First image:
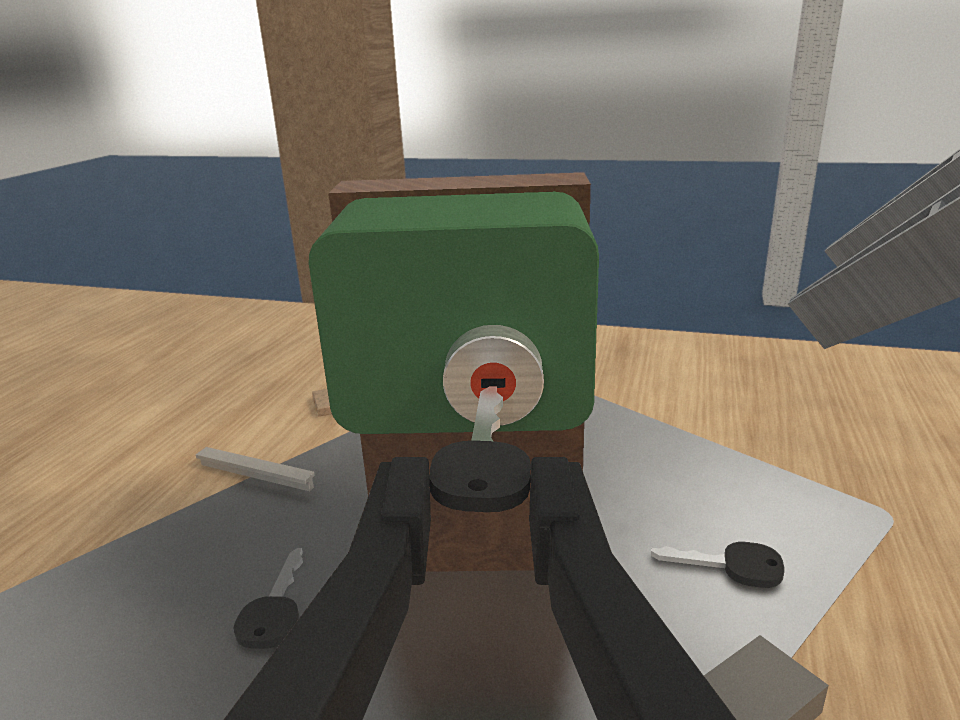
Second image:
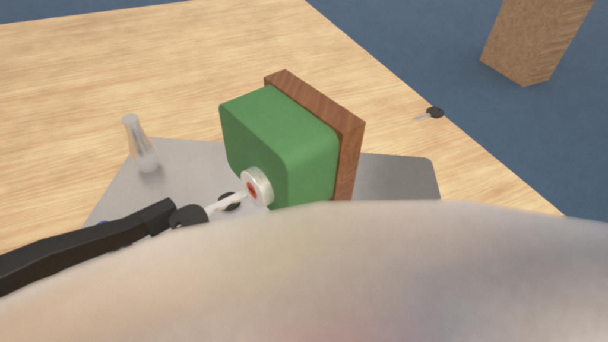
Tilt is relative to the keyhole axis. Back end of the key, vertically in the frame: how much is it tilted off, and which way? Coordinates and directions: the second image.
3°, up
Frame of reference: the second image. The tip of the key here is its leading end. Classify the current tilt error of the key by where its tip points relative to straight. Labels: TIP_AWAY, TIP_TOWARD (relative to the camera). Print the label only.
TIP_TOWARD
